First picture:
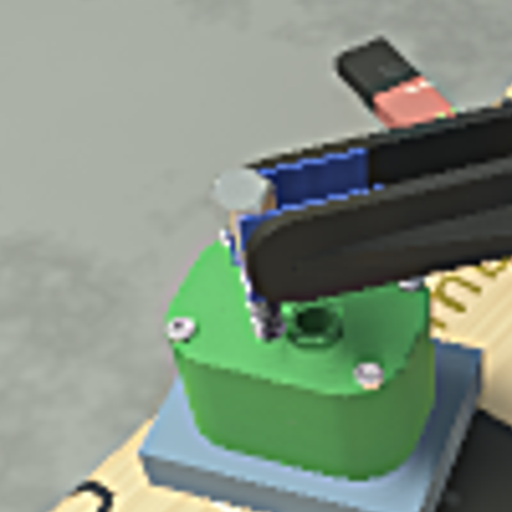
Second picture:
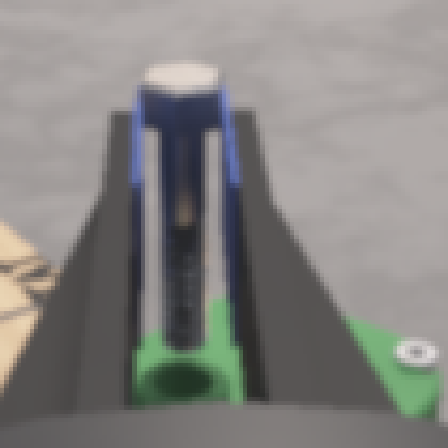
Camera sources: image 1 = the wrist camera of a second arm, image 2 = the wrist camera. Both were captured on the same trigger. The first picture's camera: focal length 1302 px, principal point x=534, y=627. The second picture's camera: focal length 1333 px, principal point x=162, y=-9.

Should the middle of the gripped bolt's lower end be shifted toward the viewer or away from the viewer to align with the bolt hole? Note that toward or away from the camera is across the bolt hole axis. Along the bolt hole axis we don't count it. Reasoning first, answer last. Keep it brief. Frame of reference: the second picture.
The second picture: bottom at x=184, y=342, bolt hole at x=183, y=381
The first picture: bottom at x=270, y=330, bolt hole at x=313, y=320
Let g be the gap along the axis, d the offset away from the second picture's camera, and s the offset to the right in the second picture
s ≈ 0.2 mm
In the second picture it looks 4.6 mm out along the axis: 0.85 g + 0.52 d = 4.6
In the first picture it looks -8.4 mm across the axis (right is positive): -0.98 d - 0.19 s = -8.4
Solving: g = 0.2 mm, d = 8.5 mm
Final answer: Toward
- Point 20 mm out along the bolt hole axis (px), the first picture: x=300, y=241
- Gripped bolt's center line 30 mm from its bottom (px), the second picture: x=182, y=112
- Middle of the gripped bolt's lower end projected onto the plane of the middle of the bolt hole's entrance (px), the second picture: x=184, y=343
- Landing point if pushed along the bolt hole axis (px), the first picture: x=270, y=331
